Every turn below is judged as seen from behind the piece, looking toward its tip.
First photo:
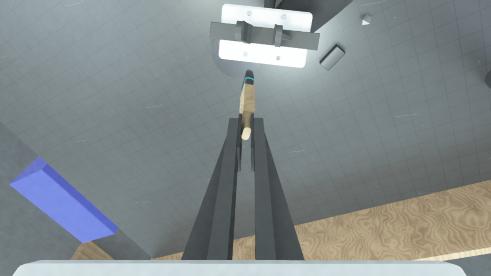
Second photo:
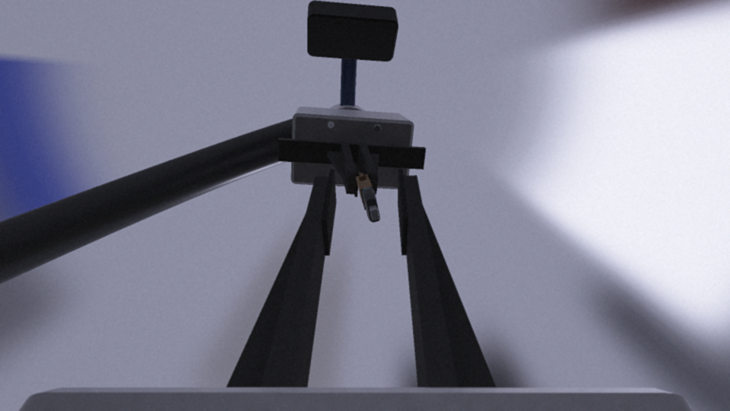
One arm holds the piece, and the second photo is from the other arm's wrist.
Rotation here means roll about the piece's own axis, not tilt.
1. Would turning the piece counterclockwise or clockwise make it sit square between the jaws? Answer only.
counterclockwise
